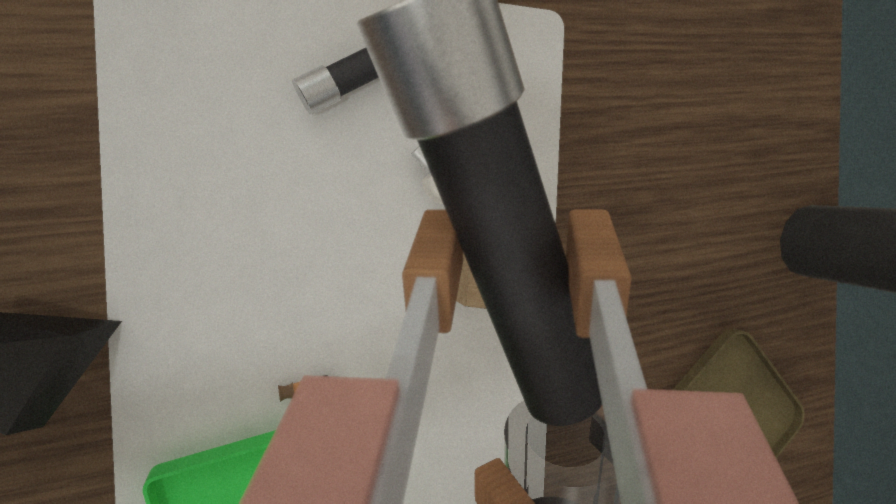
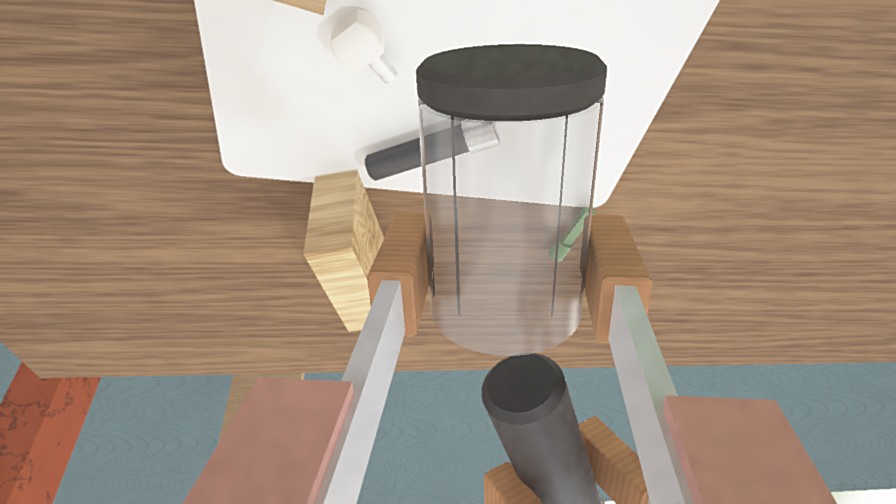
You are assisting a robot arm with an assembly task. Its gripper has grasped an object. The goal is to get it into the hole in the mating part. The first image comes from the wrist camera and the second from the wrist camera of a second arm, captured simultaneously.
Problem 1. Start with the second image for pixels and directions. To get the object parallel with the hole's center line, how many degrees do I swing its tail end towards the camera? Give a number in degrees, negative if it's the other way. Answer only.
11

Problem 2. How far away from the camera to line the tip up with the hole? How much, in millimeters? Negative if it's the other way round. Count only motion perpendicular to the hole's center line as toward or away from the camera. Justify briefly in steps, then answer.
The second image: tip at x=520, y=381, hole at x=504, y=306
The first image: tip at x=567, y=399, hole at x=565, y=434
Let g be the gap along the axis, d the offset away from the second image's camera, and s the offset to the right in the second image
s ≈ 4.4 mm
In the second image it looks 18.6 mm out along the axis: 0.81 g - 0.58 d + 0.01 s = 18.6
In the first image it looks 8.9 mm out along the axis: 0.68 g + 0.52 d - 0.51 s = 8.9
Solving: g = 19.8 mm, d = -4.4 mm
Answer: 4.4

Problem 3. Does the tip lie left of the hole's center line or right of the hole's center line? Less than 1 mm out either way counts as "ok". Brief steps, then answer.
Tip at x=520, y=381, hole at x=504, y=306
Gap along the axis ≈ 19.7 mm
Pushed straight in, it lands at x=523, y=318
Its miss has a component of 18.7 px right
Scale that way ≈ 4.3 px/mm
Offset = 18.7 / 4.3 = 4.3 mm
Answer: right
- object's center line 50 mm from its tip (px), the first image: x=509, y=239
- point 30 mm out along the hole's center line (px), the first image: x=571, y=353
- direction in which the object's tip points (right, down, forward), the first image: [0.35, 0.83, 0.42]
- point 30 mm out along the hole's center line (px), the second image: x=503, y=398
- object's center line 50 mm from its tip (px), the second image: x=558, y=480
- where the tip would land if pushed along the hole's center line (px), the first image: x=563, y=451
